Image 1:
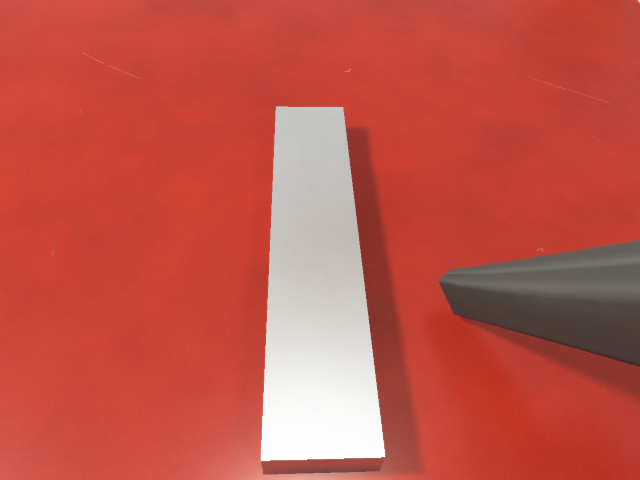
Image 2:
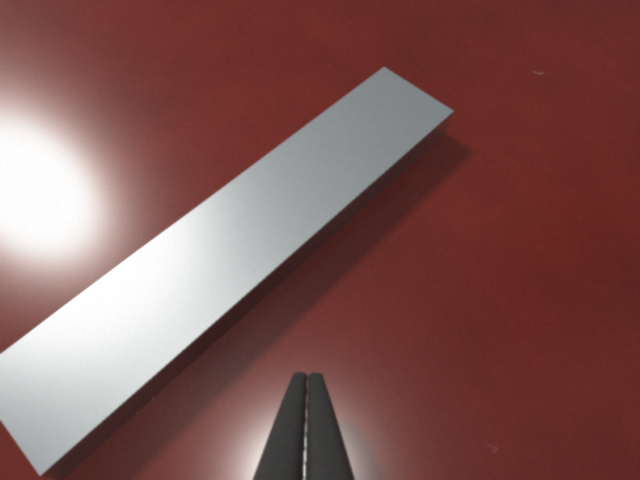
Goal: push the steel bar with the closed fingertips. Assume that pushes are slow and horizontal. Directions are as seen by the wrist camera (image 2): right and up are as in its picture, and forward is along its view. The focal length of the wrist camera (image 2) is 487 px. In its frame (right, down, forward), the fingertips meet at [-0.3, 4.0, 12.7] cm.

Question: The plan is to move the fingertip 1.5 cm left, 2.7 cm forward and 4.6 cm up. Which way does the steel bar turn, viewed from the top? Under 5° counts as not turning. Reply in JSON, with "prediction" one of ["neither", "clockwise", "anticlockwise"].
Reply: {"prediction": "neither"}
